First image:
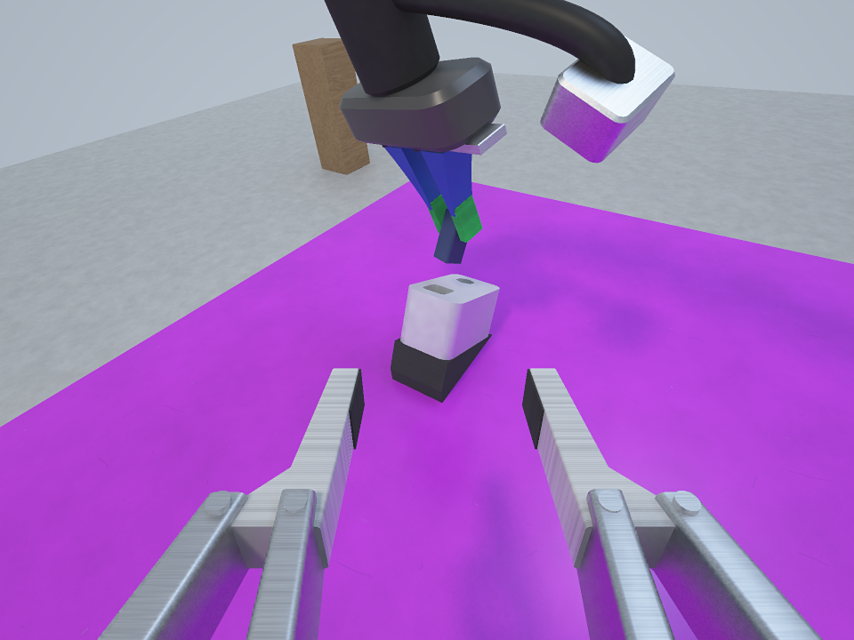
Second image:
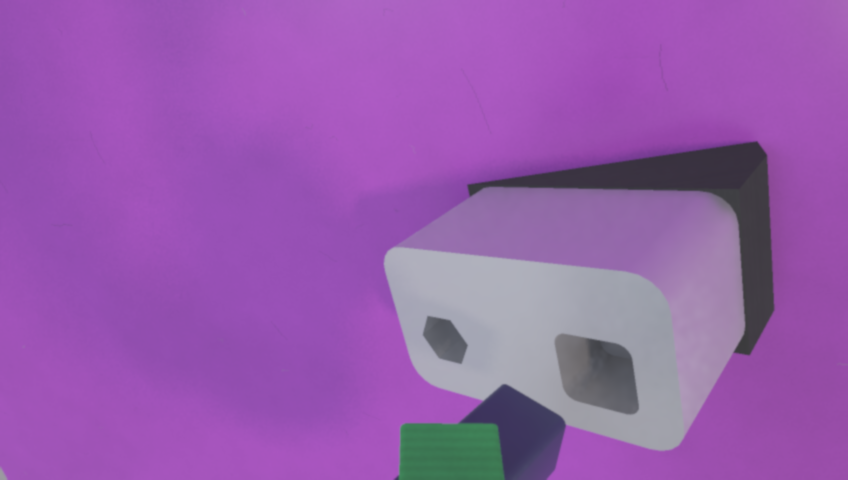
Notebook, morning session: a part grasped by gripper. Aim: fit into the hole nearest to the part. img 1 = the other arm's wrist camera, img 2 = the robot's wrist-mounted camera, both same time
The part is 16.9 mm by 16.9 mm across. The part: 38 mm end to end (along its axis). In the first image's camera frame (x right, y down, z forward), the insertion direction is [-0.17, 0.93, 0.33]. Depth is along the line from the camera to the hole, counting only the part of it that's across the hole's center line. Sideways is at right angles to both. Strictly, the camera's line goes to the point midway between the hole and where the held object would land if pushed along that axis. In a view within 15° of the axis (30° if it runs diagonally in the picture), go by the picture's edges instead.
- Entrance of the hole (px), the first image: (438, 289)
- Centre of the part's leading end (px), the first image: (447, 260)
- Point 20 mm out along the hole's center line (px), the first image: (443, 264)
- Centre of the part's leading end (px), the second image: (527, 427)
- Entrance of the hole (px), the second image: (595, 373)
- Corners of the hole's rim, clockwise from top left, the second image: (552, 331), (630, 345), (640, 418), (564, 398)
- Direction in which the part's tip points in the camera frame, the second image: [0.64, -0.34, 0.69]
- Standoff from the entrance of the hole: 23.1 mm
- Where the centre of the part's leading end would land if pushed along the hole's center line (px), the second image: (576, 369)
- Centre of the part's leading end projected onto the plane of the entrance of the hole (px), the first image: (441, 288)

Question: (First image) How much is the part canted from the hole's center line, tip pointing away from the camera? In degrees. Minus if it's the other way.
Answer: 2

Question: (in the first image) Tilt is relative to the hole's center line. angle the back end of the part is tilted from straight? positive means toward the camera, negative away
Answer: +2°

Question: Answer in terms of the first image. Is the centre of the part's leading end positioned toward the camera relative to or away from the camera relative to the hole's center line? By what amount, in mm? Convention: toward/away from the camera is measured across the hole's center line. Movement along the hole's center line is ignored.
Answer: 4.5 mm away

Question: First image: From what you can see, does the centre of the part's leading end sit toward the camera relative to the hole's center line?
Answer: No

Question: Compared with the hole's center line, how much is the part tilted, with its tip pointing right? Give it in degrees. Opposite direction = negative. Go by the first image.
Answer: -5

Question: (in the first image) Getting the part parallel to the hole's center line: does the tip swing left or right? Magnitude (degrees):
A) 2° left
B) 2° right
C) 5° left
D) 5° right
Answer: D

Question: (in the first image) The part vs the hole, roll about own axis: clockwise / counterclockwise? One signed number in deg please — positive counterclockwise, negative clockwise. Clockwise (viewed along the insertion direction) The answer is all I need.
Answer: -19

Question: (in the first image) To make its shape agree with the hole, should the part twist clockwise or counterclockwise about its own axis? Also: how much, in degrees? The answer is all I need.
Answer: 19° counterclockwise
